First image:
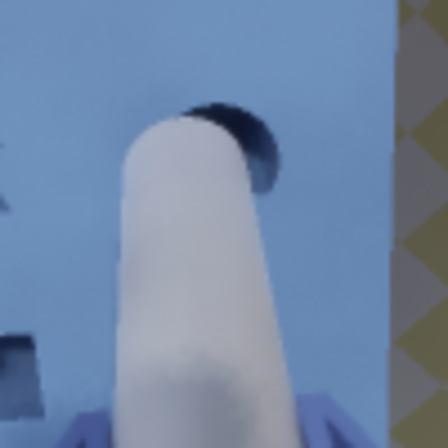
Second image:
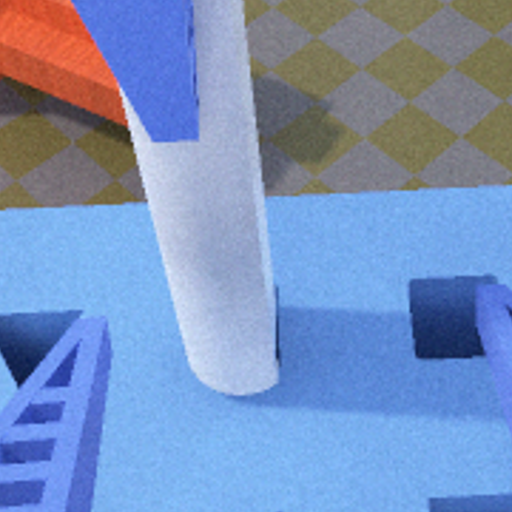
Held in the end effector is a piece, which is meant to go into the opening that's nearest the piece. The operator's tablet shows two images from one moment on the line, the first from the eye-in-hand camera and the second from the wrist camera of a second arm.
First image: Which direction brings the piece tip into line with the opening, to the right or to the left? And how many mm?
Right, 6 mm
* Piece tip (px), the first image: (185, 175)
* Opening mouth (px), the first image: (216, 163)
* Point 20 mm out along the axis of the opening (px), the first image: (223, 210)
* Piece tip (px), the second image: (243, 342)
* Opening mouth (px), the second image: (244, 327)
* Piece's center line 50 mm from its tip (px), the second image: (218, 187)
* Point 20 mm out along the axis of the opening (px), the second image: (236, 272)
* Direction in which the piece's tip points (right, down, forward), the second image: [0.01, 0.62, 0.78]
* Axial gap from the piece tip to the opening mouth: 4 mm
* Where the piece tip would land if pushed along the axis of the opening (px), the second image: (245, 353)
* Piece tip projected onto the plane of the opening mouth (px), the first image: (184, 166)
